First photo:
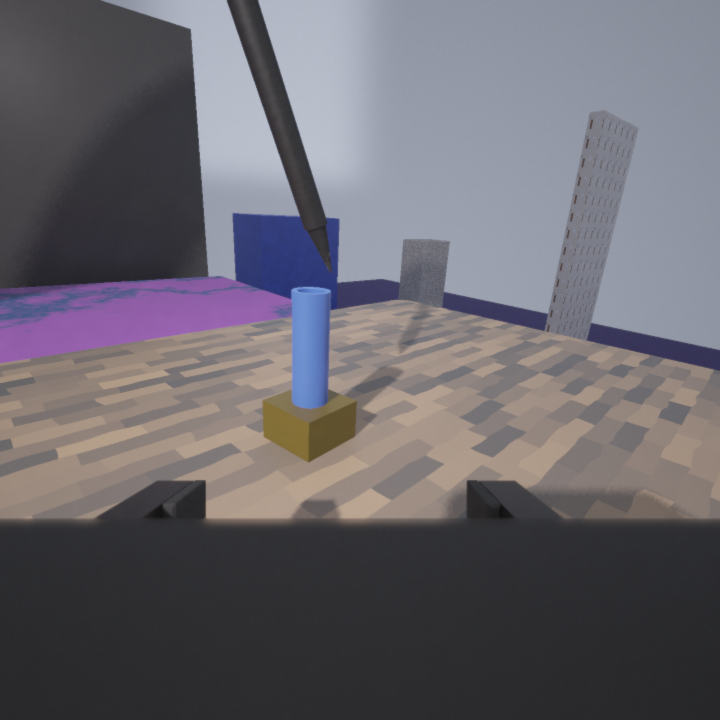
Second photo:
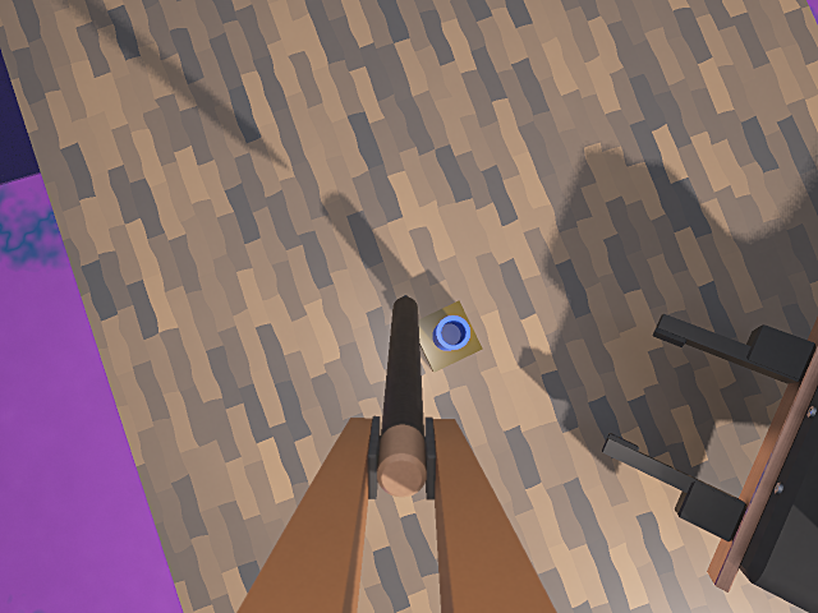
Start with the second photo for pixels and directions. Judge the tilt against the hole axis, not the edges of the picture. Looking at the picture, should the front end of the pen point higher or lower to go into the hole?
lower

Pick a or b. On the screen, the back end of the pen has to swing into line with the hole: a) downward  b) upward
b

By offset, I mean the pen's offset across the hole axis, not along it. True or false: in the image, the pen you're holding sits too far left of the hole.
True

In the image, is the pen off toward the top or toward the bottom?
Top

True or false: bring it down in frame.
True
